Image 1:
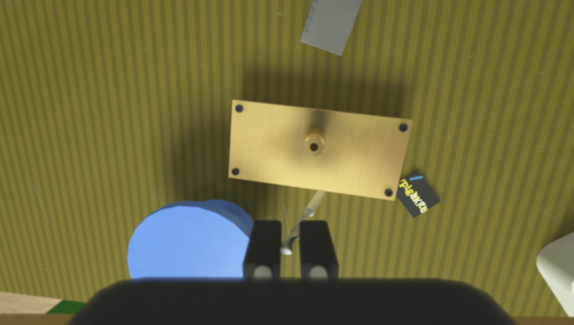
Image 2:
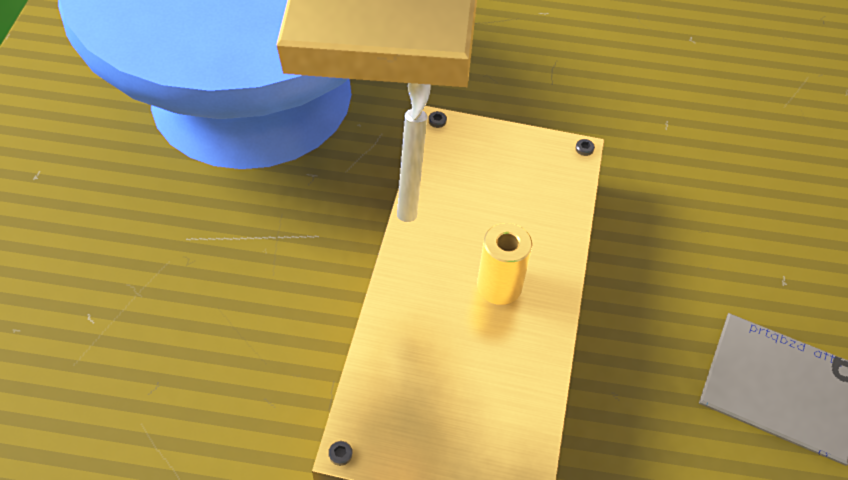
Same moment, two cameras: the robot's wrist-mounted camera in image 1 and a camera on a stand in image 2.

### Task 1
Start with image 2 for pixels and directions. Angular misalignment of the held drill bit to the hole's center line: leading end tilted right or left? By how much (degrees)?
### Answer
Left, 1°
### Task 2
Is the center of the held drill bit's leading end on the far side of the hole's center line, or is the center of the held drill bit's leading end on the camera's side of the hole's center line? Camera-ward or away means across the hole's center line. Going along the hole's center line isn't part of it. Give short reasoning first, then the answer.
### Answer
Leading end at [406, 216], hole at [508, 241]
Gap along the axis ≈ 12.1 mm
Pushed straight in, it lands at [405, 245]
Its miss has a component of 15.6 px towards the camera
Scale that way ≈ 3.24 px/mm
Offset = 15.6 / 3.24 = 4.8 mm
Answer: Camera's side
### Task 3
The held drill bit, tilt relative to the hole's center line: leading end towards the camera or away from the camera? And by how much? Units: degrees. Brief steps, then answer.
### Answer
If it were straight, the held drill bit would be seen about 37° from end-on
It's seen about 48° from end-on
Its back end leans 48 - 37 = 11° away from the camera, so its leading end points towards the camera
Answer: Towards, 11°
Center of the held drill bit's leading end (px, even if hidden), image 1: [320, 193]
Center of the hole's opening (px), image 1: [314, 147]
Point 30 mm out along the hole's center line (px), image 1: [313, 157]
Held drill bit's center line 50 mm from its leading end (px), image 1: [298, 230]
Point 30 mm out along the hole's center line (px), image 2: [523, 165]
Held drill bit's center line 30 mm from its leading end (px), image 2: [416, 114]
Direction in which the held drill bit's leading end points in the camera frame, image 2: [-0.08, 0.72, 0.69]
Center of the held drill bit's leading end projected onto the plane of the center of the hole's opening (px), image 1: [320, 186]
